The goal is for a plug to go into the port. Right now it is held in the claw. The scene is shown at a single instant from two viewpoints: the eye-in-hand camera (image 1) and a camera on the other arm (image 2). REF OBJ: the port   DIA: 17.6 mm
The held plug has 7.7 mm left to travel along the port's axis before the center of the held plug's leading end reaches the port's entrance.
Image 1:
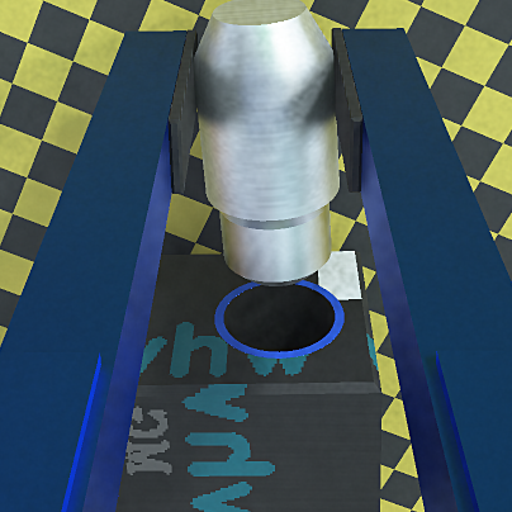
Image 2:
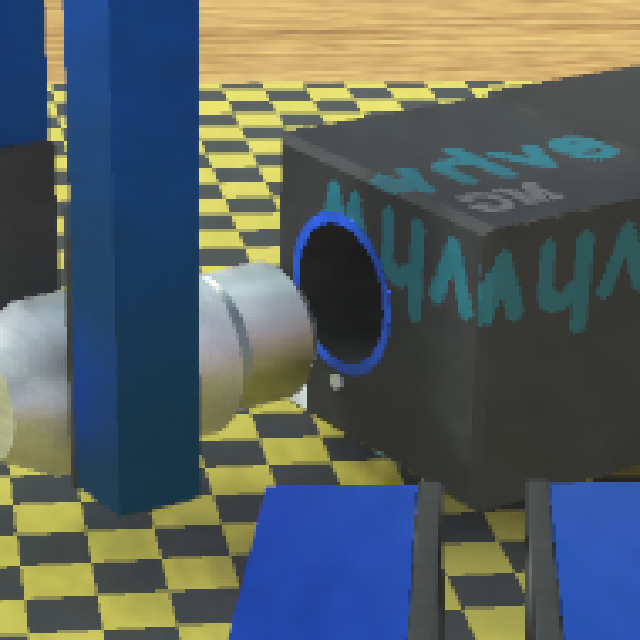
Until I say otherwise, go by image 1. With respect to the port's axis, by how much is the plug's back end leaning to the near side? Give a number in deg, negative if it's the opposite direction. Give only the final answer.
0
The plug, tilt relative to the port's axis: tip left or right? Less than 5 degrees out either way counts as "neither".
neither
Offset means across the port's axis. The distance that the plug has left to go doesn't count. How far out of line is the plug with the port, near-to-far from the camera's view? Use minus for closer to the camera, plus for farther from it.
+2.7 mm
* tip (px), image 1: (278, 264)
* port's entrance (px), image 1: (279, 315)
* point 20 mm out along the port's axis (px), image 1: (275, 204)
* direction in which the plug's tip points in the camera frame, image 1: [0.08, 0.93, 0.37]
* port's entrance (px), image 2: (340, 293)
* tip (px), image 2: (287, 325)
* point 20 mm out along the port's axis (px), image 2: (203, 324)
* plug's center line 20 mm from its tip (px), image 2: (150, 360)
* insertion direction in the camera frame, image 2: [0.79, -0.25, 0.57]
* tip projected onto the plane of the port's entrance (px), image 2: (339, 314)
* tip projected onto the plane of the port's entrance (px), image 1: (280, 305)
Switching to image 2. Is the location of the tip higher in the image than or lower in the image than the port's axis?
lower
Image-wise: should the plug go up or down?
Up
